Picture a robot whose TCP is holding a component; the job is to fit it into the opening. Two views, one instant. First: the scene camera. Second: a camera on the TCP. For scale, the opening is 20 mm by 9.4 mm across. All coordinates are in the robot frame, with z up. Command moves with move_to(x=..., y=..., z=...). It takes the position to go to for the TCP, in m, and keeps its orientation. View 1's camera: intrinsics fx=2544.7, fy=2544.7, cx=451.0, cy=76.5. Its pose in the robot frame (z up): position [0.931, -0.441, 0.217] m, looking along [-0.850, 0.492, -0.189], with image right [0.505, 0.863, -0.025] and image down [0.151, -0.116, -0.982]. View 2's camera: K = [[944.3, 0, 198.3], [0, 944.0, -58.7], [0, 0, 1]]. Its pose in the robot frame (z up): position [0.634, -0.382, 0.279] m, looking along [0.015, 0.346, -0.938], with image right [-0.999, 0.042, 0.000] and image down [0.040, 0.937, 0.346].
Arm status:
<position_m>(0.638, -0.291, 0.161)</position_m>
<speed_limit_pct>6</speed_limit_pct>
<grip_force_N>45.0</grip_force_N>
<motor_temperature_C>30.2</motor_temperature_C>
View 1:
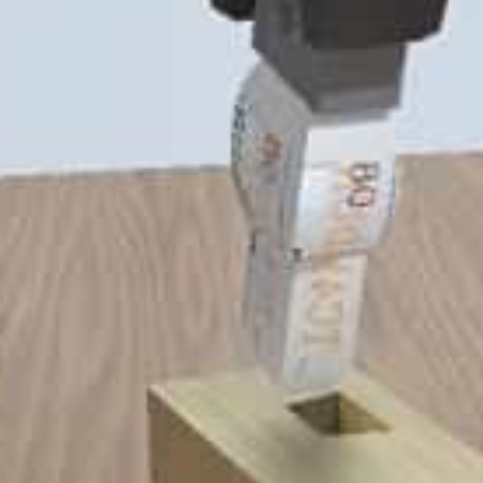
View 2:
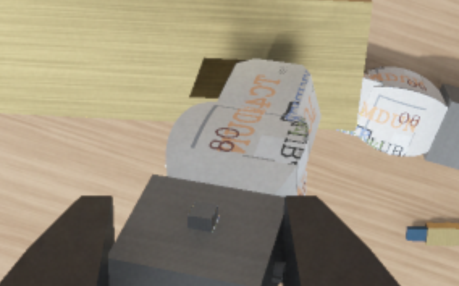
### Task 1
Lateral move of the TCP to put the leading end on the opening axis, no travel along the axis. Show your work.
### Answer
Now at (0.638, -0.291, 0.161)
Move by (0.008, 0.003, 0.000)
x: 0.638 + 0.008 = 0.646
y: -0.291 + 0.003 = -0.288
z: 0.161 + 0.000 = 0.161
Answer: move_to(x=0.646, y=-0.288, z=0.161)
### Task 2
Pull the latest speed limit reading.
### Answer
6%
